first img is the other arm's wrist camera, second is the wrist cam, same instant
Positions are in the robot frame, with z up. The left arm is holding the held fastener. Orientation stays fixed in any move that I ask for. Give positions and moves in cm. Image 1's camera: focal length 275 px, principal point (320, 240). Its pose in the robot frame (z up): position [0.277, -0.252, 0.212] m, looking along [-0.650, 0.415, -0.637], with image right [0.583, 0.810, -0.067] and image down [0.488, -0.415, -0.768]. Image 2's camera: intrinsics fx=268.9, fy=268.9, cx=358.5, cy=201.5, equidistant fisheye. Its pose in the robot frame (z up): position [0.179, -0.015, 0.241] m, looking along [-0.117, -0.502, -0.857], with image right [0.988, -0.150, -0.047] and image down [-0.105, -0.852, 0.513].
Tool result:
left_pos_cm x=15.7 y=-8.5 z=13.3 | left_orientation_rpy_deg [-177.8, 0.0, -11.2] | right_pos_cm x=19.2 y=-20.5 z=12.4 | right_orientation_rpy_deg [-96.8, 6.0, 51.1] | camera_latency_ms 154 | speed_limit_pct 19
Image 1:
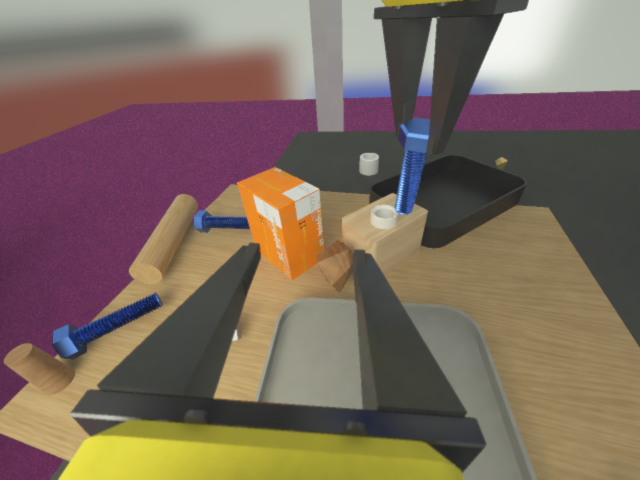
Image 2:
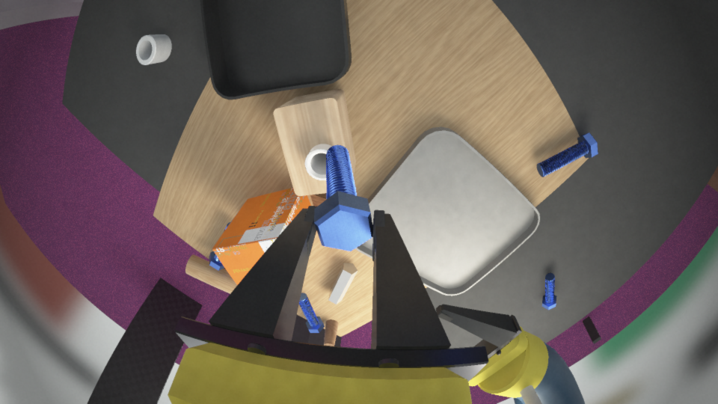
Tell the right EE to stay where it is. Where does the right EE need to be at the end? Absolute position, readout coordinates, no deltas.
x=19.2 y=-20.5 z=12.4
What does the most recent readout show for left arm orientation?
[-177.8, 0.0, -11.2]
